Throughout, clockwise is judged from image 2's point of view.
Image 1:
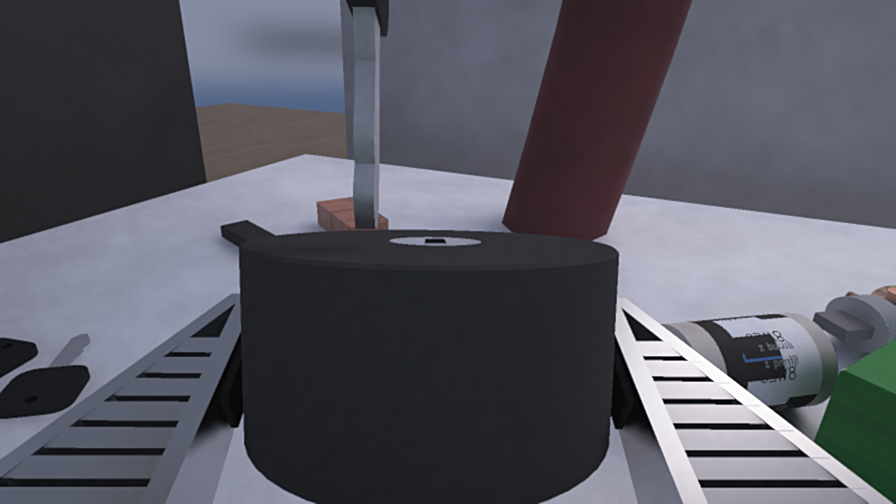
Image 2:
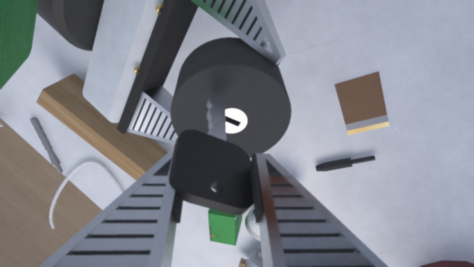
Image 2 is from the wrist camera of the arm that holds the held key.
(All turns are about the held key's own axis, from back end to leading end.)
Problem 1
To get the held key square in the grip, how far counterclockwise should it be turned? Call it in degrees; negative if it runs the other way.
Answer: 26

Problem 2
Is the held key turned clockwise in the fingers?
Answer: yes
